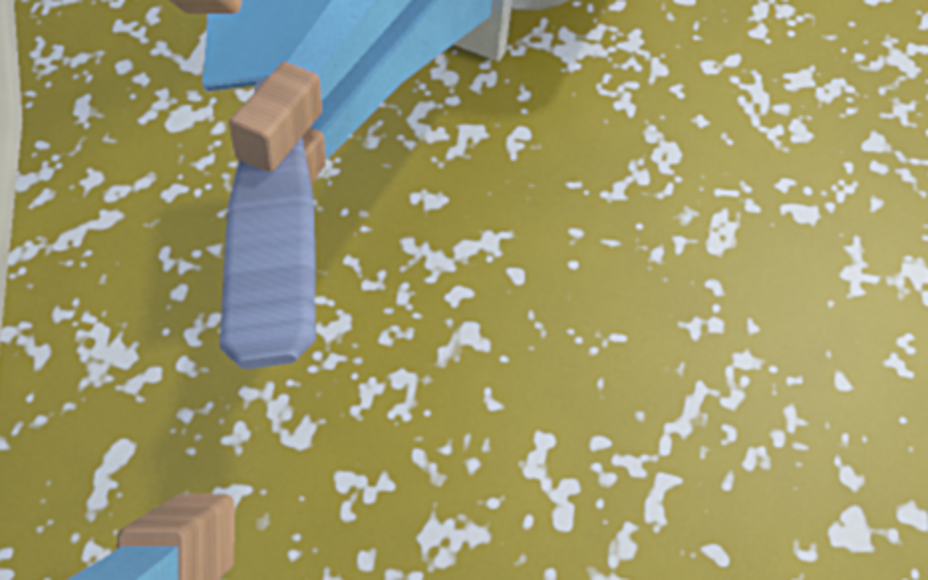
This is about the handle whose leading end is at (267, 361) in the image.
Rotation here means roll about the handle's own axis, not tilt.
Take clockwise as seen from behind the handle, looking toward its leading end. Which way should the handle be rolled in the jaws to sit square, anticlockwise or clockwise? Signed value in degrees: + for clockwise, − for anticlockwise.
-9
